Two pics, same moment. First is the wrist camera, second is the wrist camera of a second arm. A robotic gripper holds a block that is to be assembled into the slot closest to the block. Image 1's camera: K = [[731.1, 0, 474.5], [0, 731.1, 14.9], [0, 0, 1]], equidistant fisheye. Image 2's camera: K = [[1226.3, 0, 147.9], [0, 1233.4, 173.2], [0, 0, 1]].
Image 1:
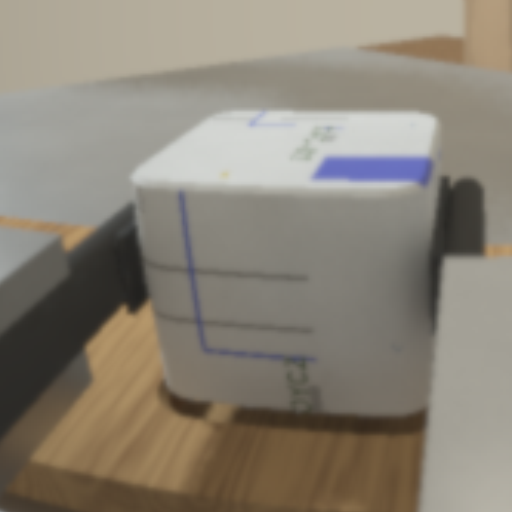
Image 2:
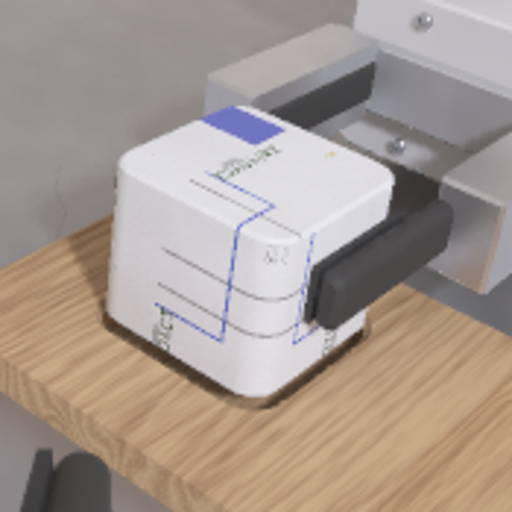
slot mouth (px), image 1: (318, 347)
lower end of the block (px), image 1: (316, 341)
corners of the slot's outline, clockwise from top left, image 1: (235, 284), (450, 293), (441, 430), (153, 406)
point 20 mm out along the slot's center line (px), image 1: (309, 253)
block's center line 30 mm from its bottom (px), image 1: (303, 194)
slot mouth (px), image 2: (234, 318)
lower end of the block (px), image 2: (235, 315)
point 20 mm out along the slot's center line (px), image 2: (245, 245)
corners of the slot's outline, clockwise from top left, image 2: (88, 313), (218, 240), (377, 323), (255, 415)
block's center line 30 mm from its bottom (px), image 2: (252, 203)
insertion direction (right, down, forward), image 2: [-0.09, 0.87, 0.48]
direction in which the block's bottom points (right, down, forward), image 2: [-0.09, 0.87, 0.48]
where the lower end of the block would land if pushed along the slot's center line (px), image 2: (235, 319)
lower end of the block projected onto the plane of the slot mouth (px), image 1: (317, 347)

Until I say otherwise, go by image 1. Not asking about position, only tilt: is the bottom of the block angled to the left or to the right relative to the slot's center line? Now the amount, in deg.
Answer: 0 degrees

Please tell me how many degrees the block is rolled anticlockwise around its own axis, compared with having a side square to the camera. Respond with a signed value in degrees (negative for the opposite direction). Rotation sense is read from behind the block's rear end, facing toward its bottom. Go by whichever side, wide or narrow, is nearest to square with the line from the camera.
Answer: -14

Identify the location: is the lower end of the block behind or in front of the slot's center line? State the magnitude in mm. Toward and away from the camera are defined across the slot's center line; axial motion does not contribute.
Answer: behind, 0.3 mm
